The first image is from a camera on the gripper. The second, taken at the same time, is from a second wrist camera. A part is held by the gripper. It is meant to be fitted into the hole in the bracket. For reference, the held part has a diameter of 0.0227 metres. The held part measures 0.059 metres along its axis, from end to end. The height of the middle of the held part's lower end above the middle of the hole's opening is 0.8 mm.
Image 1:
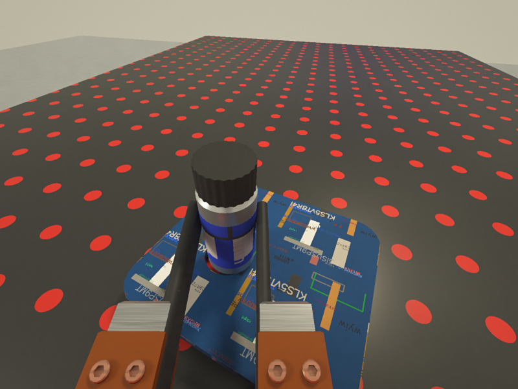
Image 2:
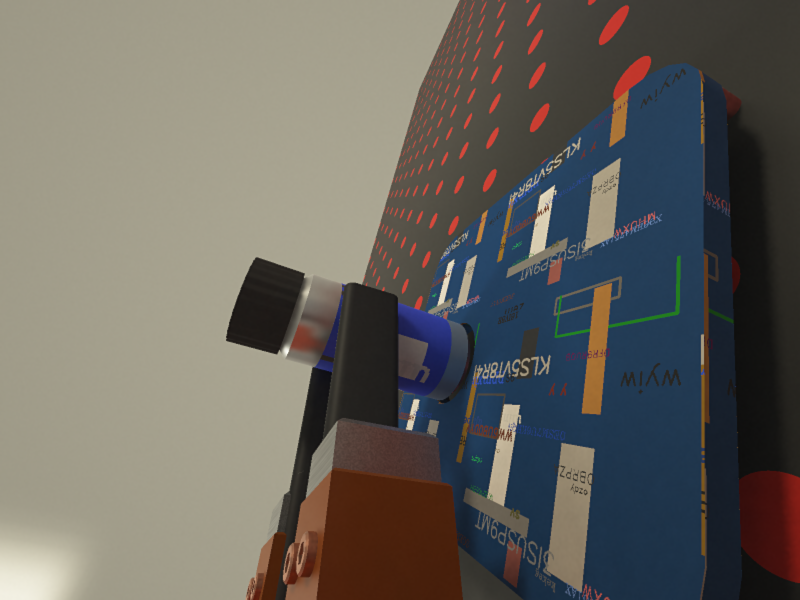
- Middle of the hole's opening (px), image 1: x=229, y=253
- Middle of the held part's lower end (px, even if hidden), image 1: x=231, y=254
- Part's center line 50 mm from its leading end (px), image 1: x=226, y=180
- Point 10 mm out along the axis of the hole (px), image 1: x=227, y=241
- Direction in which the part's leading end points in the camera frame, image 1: [-0.04, 0.71, 0.71]
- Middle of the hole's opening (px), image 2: x=452, y=361
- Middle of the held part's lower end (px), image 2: x=452, y=362
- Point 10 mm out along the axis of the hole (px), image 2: x=422, y=351
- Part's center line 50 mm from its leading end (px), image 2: x=280, y=310
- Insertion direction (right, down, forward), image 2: [0.91, 0.35, 0.23]
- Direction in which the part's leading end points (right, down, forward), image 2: [0.91, 0.31, 0.29]
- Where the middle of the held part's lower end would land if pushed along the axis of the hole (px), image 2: x=454, y=363
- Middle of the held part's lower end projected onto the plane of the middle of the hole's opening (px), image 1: x=231, y=255
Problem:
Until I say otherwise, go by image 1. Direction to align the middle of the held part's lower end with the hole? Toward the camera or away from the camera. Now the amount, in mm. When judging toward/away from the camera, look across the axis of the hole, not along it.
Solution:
Away, 1.6 mm
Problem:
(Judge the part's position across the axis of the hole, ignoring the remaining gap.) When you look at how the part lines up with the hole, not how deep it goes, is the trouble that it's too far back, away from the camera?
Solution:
No
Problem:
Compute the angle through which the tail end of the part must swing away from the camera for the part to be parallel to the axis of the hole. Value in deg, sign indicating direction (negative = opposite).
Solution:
4
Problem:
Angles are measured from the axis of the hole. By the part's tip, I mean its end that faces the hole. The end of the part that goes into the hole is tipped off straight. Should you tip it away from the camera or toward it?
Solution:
toward
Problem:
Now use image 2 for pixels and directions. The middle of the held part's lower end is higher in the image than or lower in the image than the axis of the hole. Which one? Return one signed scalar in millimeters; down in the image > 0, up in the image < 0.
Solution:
0.2
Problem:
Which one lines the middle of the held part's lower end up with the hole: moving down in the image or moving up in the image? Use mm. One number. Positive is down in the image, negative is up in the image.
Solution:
-0.2
